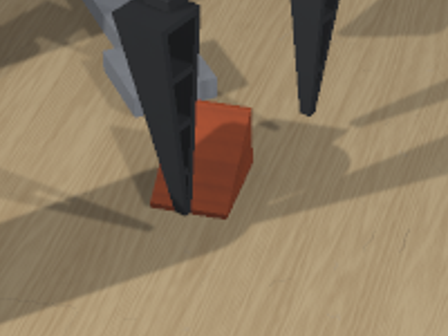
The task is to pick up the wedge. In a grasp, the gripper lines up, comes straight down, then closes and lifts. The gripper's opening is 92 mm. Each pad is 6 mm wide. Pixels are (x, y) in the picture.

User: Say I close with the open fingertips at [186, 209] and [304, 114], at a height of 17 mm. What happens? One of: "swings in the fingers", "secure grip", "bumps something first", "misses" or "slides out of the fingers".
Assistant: slides out of the fingers
